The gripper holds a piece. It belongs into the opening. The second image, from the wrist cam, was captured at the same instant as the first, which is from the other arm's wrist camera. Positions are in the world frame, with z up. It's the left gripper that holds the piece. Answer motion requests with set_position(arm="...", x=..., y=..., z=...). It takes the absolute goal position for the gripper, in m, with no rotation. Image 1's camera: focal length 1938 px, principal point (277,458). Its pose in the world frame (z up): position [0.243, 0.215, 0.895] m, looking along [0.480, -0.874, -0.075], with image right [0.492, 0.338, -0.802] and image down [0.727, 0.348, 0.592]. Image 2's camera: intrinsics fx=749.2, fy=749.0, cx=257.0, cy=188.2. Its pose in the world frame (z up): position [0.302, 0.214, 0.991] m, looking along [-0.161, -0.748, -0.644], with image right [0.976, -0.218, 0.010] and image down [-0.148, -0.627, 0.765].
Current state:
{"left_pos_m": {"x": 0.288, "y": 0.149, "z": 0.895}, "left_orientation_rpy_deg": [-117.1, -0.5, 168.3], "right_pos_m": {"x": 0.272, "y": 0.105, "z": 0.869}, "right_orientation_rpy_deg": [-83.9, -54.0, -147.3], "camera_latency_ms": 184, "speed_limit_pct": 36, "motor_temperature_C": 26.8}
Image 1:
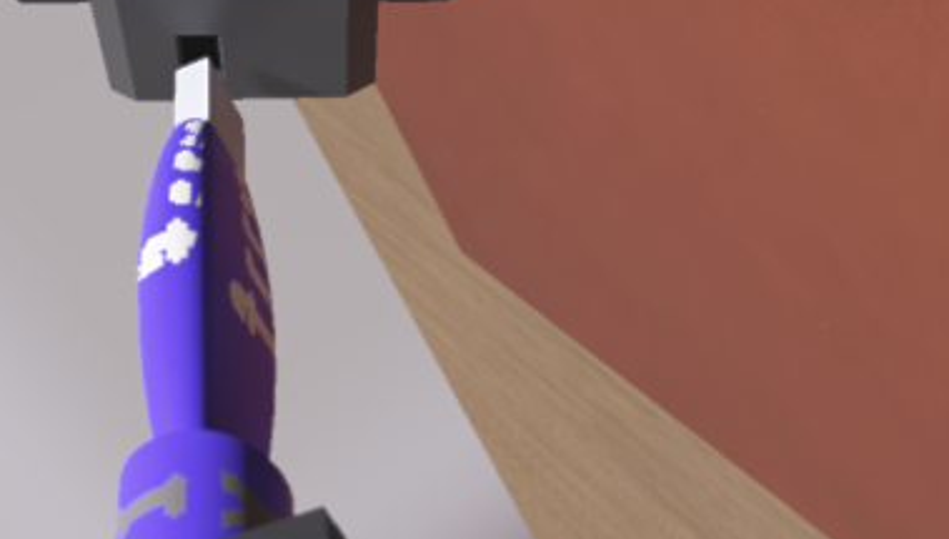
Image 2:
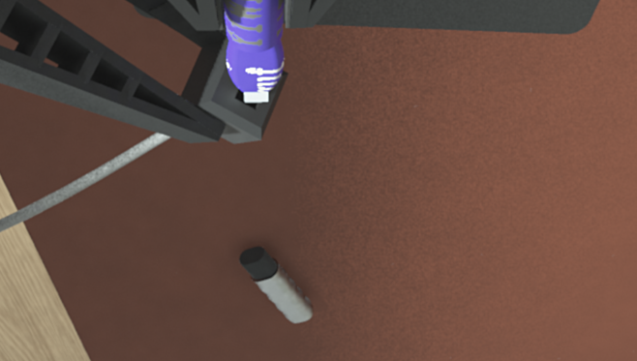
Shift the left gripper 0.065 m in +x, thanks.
set_position(arm="left", x=0.353, y=0.149, z=0.895)

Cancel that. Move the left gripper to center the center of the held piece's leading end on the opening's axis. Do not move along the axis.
set_position(arm="left", x=0.287, y=0.150, z=0.895)
